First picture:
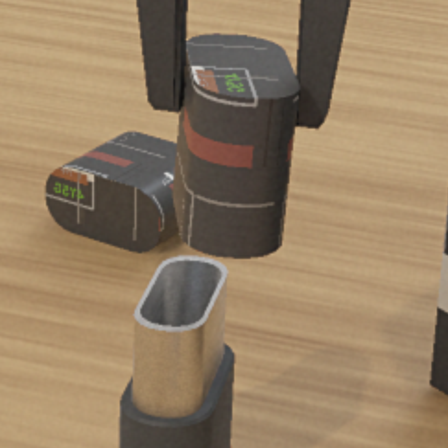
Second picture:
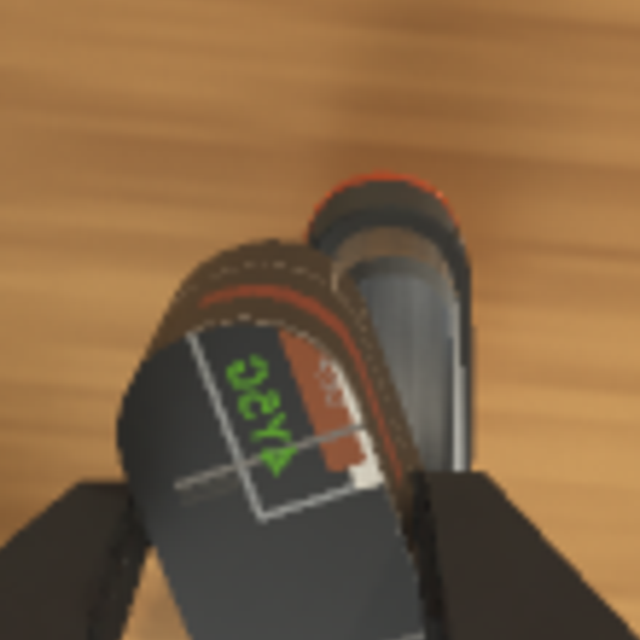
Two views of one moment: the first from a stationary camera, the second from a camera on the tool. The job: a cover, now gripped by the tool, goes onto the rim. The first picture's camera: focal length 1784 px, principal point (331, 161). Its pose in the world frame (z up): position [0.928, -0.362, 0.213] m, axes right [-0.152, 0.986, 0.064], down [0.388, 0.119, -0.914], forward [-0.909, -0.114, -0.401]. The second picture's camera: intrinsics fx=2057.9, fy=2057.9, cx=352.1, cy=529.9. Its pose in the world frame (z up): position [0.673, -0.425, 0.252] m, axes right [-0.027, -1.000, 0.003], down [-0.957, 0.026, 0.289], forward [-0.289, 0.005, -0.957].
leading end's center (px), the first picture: (225, 218)
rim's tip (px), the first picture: (182, 292)
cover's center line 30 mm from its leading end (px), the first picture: (240, 69)
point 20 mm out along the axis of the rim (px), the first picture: (185, 200)
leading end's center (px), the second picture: (303, 432)
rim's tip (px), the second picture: (392, 411)
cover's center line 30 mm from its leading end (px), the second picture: (281, 543)
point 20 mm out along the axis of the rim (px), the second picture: (397, 462)
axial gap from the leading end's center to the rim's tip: 18.6 mm
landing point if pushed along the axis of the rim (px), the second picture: (307, 387)
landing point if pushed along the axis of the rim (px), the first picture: (222, 304)
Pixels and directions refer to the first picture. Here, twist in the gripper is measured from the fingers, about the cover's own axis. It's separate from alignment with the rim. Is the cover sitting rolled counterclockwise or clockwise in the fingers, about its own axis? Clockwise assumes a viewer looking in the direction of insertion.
counterclockwise
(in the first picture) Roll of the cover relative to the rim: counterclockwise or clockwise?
counterclockwise
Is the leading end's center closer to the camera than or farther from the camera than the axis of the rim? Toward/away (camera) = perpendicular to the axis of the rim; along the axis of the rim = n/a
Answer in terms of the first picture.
closer
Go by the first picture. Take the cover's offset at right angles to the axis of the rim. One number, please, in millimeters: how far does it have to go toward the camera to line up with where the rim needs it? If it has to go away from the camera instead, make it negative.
-4.4 mm
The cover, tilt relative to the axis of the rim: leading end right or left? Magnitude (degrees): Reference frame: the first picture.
left, 3°
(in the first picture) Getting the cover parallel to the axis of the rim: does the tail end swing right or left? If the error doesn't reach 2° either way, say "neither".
left
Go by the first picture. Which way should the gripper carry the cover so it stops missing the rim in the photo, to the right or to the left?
It should carry it to the left.
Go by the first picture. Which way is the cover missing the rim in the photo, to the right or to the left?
It's missing it to the right.
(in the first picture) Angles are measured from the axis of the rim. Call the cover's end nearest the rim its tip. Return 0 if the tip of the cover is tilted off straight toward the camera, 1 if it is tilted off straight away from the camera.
0
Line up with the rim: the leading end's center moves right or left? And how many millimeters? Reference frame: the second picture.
right, 8.7 mm
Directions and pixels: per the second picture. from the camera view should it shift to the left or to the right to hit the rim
to the right
